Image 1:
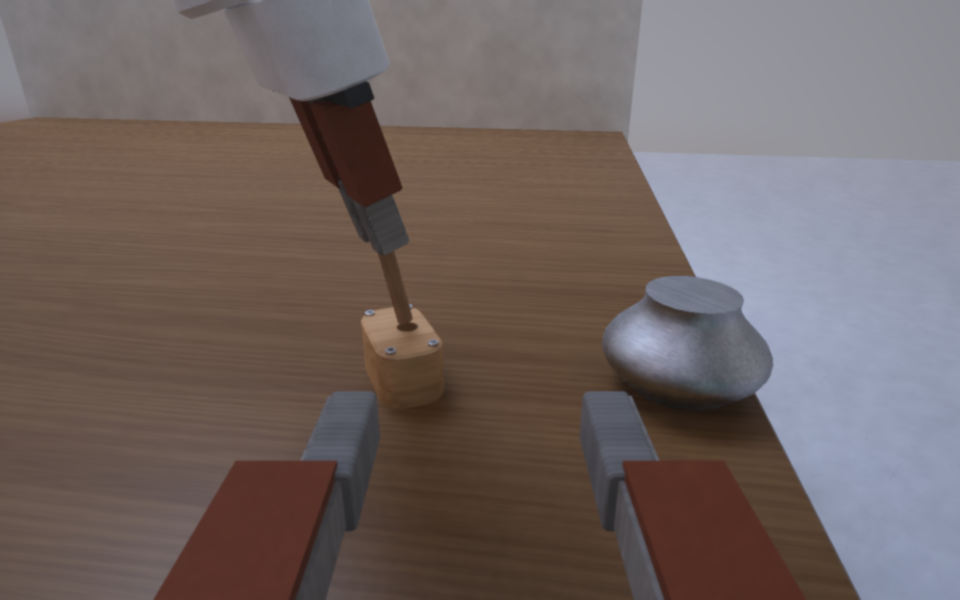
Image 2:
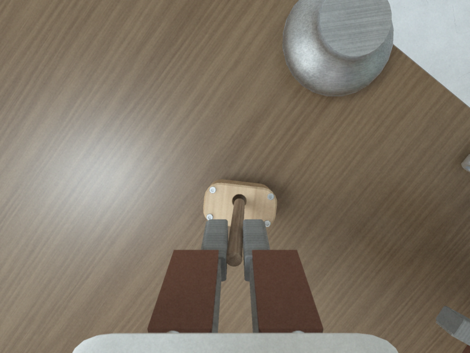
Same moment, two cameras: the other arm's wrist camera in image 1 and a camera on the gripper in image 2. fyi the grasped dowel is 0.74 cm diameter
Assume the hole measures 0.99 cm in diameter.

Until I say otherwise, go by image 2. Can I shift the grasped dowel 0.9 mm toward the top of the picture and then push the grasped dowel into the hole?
Not yet. Swing the grasped dowel's rear end 3° right and 11° toward the top of the picture, pivoting on its leading end. Then make that move, and guide it straight in.

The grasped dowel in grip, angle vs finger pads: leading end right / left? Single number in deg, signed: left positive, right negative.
-3
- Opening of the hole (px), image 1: [407, 326]
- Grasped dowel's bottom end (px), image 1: [405, 319]
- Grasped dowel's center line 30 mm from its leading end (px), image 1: [388, 262]
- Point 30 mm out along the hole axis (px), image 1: [404, 267]
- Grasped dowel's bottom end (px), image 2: [239, 203]
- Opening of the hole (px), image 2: [239, 201]
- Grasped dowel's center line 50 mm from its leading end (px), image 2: [235, 240]
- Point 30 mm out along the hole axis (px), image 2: [240, 210]
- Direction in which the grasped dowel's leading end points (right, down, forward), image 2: [0.05, -0.28, 0.96]
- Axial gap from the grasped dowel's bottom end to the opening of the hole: 3.7 mm
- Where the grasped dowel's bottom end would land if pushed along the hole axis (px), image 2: [239, 202]
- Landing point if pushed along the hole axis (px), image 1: [405, 326]

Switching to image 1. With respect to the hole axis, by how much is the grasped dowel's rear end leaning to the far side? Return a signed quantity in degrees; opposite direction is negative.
-1
